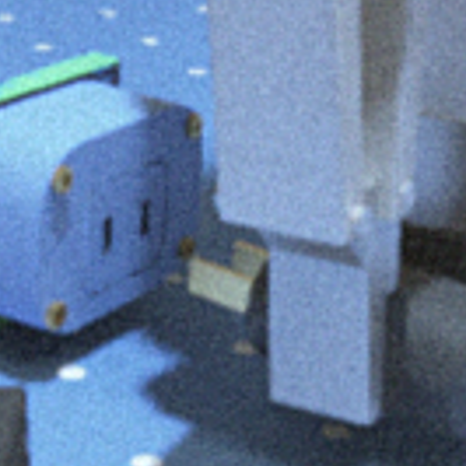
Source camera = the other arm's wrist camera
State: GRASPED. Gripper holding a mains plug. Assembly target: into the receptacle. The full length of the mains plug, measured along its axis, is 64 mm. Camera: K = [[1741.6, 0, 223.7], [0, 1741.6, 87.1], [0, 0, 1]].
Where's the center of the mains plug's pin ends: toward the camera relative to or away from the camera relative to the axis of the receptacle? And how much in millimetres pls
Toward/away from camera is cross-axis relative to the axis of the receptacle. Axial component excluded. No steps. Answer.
Away, 3 mm
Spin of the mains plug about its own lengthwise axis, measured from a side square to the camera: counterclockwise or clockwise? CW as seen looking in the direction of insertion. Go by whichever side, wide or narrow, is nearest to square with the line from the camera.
Counterclockwise
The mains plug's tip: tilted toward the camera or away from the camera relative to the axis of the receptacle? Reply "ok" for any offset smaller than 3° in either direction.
Away
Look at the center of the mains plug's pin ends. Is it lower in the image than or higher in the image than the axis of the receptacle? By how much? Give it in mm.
Lower, 2 mm
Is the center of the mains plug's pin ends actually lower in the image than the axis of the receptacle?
Yes
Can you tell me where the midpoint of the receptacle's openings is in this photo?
x=126, y=226
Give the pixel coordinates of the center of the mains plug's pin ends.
x=213, y=265
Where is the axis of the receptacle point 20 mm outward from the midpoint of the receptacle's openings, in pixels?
x=213, y=252
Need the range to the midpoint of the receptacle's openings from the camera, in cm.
34.0 cm
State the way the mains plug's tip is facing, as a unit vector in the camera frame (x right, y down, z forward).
[-0.76, -0.23, 0.61]
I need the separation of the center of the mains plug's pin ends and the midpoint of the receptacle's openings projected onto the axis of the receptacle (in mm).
19 mm
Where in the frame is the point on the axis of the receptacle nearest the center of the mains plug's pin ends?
x=209, y=250
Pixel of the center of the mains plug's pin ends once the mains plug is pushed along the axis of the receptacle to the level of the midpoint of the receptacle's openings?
x=131, y=240
